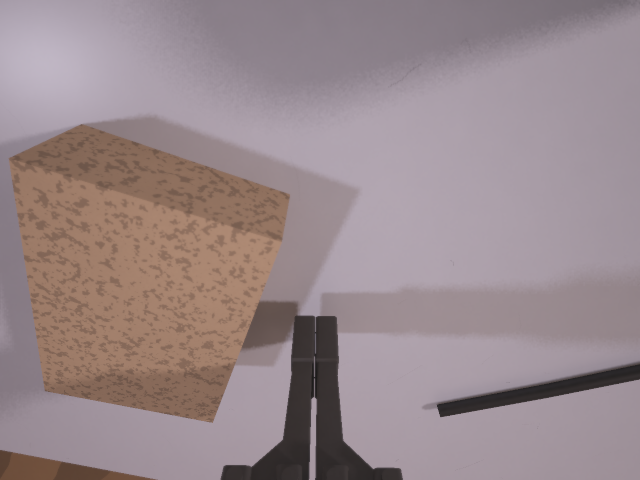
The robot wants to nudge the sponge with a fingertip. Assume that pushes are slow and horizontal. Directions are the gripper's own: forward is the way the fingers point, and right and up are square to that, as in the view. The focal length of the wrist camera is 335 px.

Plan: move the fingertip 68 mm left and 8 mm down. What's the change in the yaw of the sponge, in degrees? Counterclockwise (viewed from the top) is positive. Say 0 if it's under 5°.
-32

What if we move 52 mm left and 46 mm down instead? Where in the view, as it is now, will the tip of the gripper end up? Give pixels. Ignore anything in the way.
[213, 392]
